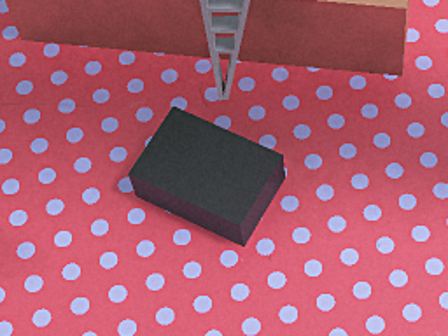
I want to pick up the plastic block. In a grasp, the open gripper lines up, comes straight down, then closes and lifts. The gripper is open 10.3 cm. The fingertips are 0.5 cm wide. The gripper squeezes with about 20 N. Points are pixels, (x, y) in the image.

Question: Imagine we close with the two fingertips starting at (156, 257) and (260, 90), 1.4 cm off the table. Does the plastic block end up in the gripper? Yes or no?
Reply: Yes
